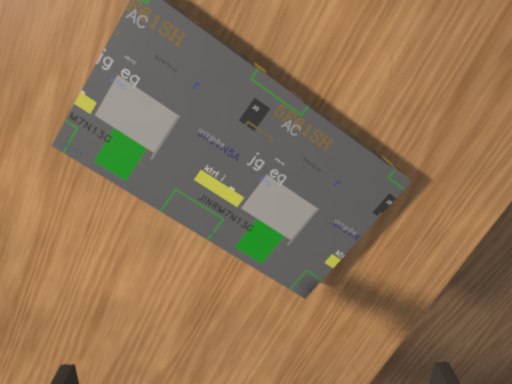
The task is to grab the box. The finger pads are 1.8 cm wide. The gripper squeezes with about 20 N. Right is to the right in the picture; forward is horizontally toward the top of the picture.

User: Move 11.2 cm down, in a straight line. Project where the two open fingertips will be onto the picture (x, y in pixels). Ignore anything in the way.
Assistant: (156, 224) and (353, 223)

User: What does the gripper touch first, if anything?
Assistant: The box
